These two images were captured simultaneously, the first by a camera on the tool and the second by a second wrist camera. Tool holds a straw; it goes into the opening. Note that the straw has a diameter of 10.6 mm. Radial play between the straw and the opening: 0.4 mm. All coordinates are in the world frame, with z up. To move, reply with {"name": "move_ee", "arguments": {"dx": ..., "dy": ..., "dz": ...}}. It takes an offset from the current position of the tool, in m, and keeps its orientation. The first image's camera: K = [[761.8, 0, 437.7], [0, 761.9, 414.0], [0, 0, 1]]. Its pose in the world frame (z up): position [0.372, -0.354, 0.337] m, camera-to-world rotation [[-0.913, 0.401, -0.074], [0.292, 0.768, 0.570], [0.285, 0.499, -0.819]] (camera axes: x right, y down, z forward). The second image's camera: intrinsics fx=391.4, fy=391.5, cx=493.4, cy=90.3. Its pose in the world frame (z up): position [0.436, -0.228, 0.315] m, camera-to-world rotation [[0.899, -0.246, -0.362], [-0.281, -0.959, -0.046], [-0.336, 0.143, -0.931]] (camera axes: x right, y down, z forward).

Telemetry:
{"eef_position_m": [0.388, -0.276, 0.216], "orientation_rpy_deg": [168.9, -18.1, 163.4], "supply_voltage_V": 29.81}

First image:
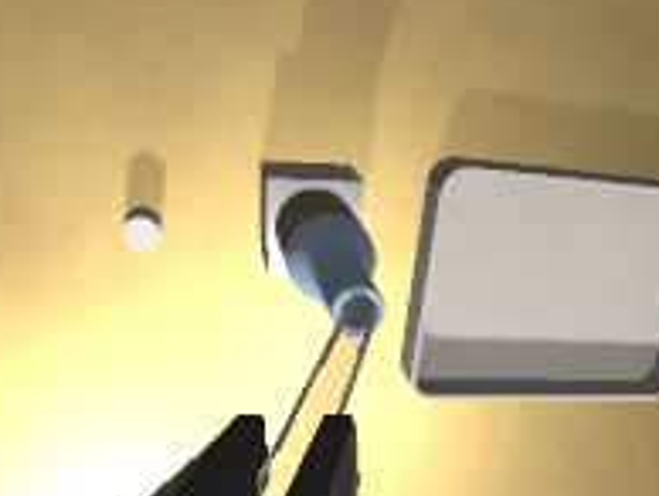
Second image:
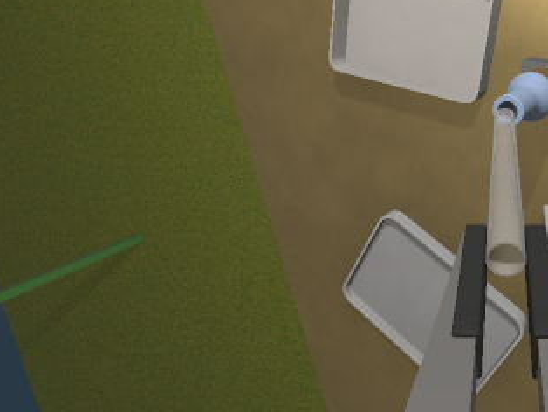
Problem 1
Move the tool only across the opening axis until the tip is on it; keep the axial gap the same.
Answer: {"name": "move_ee", "arguments": {"dx": 0.001, "dy": 0.002, "dz": 0.000}}
